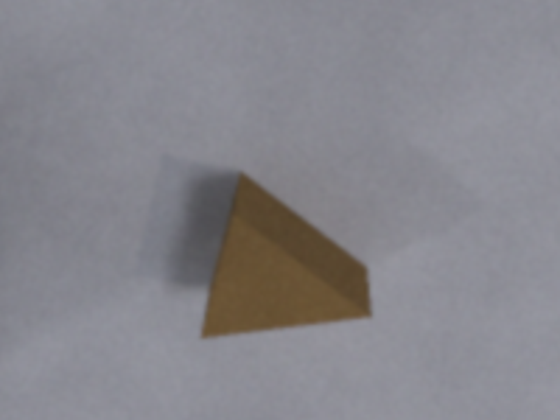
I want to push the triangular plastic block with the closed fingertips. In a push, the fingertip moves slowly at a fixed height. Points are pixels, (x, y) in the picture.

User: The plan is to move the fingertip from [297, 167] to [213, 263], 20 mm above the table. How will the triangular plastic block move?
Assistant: It slides, and turns counterclockwise by about 60° (seen from above).
